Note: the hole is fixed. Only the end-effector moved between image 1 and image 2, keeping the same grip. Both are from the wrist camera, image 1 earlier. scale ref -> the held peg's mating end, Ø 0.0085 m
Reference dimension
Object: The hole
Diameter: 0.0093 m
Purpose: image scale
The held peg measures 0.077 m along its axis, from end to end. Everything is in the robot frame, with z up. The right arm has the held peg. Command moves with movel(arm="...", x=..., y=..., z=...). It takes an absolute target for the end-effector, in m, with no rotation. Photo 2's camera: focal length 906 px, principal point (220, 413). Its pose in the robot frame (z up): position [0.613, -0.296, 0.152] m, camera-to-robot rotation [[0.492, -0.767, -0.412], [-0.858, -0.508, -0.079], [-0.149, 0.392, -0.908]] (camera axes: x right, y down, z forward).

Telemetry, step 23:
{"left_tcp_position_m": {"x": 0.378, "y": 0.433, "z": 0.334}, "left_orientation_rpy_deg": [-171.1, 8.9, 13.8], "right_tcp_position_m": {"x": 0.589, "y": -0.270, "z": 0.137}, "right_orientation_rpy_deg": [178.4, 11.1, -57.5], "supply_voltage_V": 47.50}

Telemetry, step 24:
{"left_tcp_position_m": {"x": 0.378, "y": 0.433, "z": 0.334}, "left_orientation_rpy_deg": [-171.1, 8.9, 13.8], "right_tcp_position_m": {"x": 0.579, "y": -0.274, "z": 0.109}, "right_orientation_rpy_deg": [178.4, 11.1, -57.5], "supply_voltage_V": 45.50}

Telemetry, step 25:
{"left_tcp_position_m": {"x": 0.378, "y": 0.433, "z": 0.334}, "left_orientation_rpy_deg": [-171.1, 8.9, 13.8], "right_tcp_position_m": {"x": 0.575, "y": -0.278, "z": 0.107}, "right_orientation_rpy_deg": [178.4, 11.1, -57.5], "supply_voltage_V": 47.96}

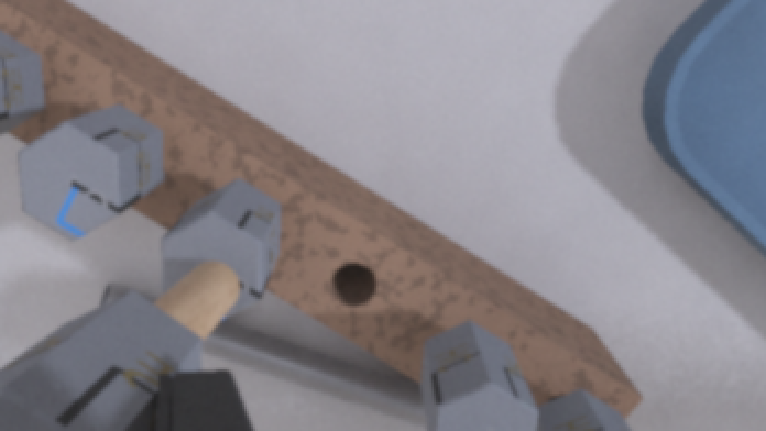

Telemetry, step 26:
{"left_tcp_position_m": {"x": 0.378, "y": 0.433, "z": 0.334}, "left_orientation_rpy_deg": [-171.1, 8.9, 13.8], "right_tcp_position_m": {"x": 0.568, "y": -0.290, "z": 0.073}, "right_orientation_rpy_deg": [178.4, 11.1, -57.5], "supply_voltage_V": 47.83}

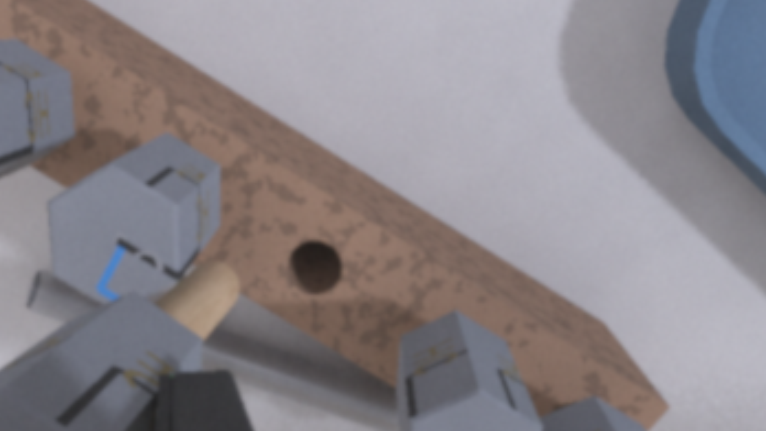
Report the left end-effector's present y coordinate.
0.433

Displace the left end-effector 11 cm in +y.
movel(arm="left", x=0.378, y=0.543, z=0.334)

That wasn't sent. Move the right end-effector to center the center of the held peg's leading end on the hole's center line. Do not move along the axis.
movel(arm="right", x=0.577, y=-0.303, z=0.073)
